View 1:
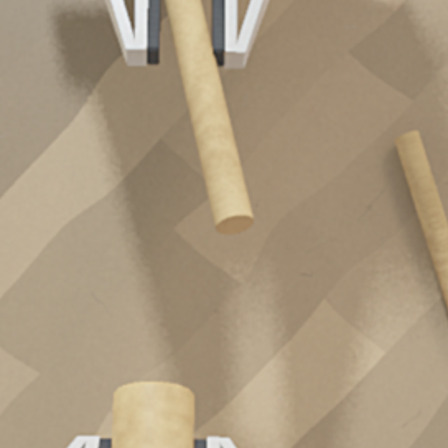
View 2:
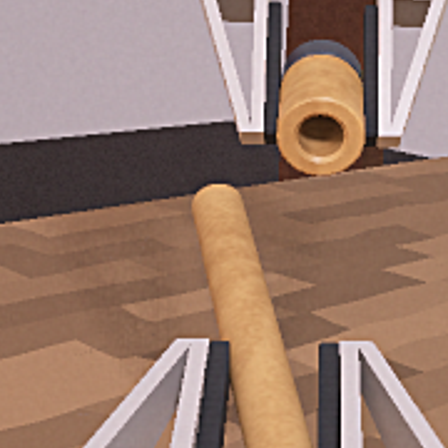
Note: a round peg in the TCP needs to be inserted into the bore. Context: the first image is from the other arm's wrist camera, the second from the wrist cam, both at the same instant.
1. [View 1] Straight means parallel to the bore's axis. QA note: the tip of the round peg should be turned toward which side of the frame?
Left
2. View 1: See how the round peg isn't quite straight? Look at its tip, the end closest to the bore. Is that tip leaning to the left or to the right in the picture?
Right
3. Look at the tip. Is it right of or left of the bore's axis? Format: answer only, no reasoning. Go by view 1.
Right
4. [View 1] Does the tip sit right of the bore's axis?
Yes
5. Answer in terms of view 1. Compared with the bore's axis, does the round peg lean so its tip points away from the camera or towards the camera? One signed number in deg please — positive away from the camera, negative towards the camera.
-1
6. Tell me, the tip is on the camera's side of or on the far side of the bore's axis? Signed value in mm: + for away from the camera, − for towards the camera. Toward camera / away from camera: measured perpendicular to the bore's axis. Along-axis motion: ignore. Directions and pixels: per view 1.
-4.2
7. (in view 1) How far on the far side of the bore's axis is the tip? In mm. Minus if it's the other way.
-4.2
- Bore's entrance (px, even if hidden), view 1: (153, 393)
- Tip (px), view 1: (234, 224)
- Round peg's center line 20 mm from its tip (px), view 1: (212, 128)
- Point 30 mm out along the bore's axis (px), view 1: (157, 234)
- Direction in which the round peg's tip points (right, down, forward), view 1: [0.20, 0.93, -0.31]
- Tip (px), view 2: (217, 206)
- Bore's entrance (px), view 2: (320, 138)
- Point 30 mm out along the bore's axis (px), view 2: (318, 237)
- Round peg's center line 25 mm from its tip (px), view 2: (244, 311)
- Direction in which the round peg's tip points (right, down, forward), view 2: [-0.23, -0.53, 0.82]
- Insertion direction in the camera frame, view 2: [-0.04, -0.52, 0.86]
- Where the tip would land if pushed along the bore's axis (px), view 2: (231, 109)
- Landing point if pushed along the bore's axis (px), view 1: (235, 386)
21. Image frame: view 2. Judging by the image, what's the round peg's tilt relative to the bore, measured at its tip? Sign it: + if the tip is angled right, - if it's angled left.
-11°
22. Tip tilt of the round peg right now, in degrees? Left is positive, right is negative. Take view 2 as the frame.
+11°
